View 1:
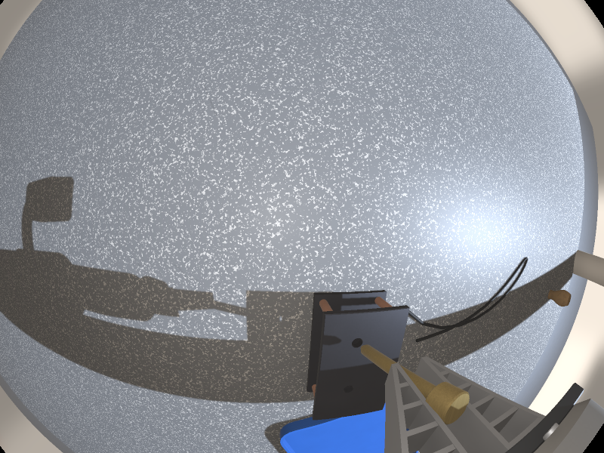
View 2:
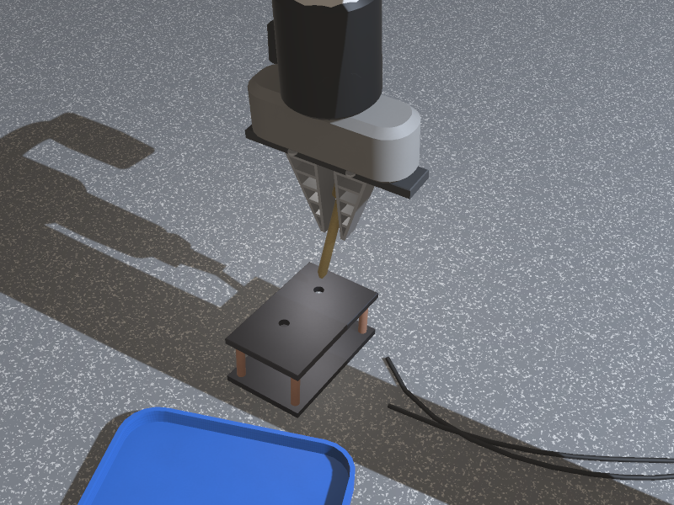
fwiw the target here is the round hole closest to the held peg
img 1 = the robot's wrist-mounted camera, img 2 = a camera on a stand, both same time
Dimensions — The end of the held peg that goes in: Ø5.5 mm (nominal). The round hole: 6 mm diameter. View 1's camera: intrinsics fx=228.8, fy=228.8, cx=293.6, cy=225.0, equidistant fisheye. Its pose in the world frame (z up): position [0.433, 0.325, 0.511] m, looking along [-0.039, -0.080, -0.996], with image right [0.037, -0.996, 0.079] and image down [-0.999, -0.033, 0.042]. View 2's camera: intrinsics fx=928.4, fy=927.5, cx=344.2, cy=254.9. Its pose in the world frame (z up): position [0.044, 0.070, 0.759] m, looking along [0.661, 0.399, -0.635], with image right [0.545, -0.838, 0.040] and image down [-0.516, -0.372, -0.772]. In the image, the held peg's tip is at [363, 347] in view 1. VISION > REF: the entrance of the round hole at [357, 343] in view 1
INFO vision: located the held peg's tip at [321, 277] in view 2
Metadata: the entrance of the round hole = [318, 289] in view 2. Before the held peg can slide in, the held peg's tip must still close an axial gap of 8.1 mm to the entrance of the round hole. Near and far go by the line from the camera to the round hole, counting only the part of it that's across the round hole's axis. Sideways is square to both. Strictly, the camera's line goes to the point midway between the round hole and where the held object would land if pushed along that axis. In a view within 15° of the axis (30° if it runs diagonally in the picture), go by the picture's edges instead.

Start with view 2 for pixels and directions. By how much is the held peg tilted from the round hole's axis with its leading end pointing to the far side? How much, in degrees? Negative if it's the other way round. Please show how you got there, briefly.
If it were straight, the held peg would be seen about 49° from end-on
It's seen about 57° from end-on
Its back end leans 57 - 49 = 8° to the far side, so its leading end points to the near side
So: -8

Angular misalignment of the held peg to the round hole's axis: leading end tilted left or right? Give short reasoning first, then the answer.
Leading end at [321, 277]
30 mm back along its center line: [332, 231]
If it were straight, that would be at [322, 234]
The difference has a component of 10.0 px right
At about 1.86 px/mm, that's 10.0 / 1.86 = 5.4 mm
Its back end leans asin(5.4 / 30) = 10° that way, so its leading end points left
So: Left

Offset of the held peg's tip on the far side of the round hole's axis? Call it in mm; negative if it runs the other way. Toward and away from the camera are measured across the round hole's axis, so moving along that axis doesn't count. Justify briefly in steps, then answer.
View 2: leading end at [321, 277], round hole at [318, 289]
View 1: leading end at [363, 347], round hole at [357, 343]
Let g be the gap along the axis, d the offset away from view 2's camera, and s the offset to the right in view 2
s ≈ 1.1 mm
In view 2 it looks 7.2 mm out along the axis: 0.75 g + 0.66 d = 7.2
In view 1 it looks 3.6 mm out along the axis: 0.61 g - 0.79 d + 0.01 s = 3.6
Solving: g = 8.1 mm, d = 1.7 mm
So: 1.7
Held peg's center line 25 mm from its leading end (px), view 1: [390, 367]
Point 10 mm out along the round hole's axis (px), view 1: [363, 353]
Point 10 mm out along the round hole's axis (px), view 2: [319, 276]
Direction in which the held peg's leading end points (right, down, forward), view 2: [-0.22, 0.83, 0.52]
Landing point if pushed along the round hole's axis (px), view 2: [320, 288]
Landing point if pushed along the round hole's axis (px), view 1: [357, 339]
